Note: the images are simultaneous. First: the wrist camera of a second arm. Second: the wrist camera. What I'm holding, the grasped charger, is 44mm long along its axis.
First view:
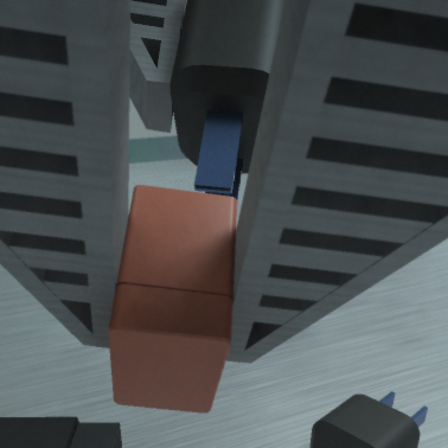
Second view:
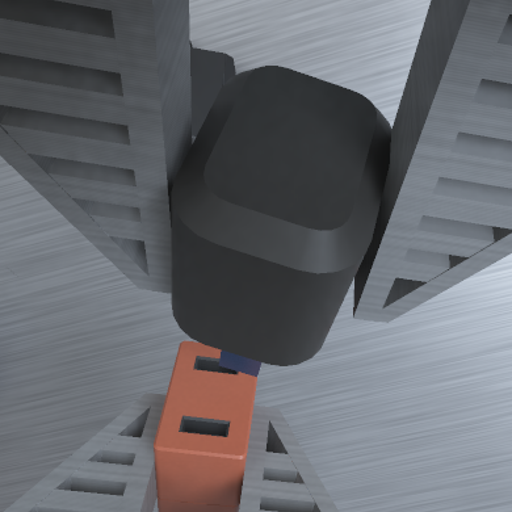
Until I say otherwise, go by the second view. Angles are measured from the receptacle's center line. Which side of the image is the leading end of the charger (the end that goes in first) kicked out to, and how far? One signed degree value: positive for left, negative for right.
3°

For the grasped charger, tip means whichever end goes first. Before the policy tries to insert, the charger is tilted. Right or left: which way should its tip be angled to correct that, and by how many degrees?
Right, 3 degrees

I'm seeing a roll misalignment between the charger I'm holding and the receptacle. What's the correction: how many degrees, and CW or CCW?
9° CCW

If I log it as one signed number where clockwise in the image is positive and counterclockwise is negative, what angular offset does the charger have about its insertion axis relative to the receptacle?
9°

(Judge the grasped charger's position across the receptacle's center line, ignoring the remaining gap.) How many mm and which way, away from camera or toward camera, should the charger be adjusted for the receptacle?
4.2 mm toward the camera.

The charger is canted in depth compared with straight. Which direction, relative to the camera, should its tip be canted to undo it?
Toward the camera

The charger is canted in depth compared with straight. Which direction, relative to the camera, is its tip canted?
Away from the camera

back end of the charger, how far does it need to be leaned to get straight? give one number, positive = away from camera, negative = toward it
+13°

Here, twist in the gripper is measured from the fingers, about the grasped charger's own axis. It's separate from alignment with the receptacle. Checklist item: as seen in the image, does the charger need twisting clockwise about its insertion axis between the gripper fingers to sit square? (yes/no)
No

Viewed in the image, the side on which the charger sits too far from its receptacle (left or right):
Right

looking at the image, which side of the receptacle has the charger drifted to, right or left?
right
